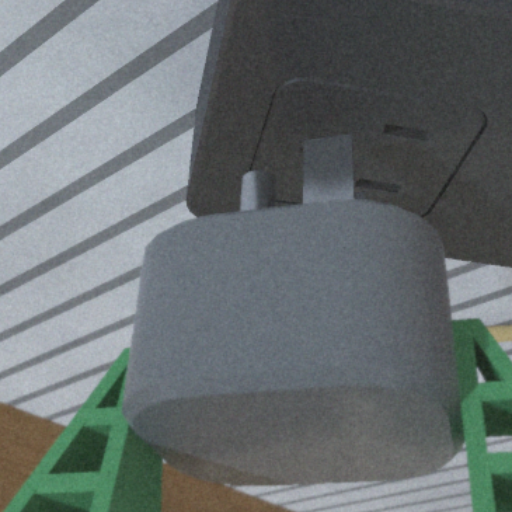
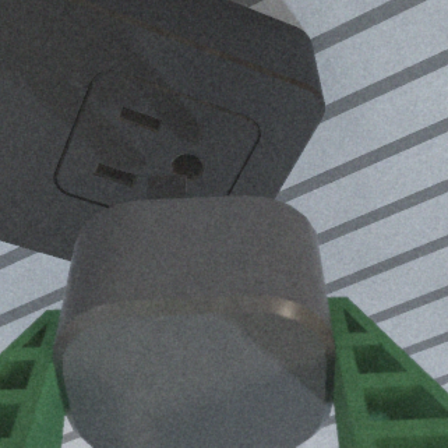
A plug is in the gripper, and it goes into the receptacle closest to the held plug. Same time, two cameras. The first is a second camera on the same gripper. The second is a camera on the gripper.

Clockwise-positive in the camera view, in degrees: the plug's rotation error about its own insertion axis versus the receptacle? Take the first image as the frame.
-26°

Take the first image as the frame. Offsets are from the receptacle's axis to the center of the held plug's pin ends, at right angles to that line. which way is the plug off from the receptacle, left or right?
left

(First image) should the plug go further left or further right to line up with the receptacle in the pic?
further right

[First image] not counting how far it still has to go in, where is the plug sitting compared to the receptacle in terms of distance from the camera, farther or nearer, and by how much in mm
nearer, 4.6 mm

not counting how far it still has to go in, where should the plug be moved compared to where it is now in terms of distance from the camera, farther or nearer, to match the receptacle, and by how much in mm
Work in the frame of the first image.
farther, 4.6 mm
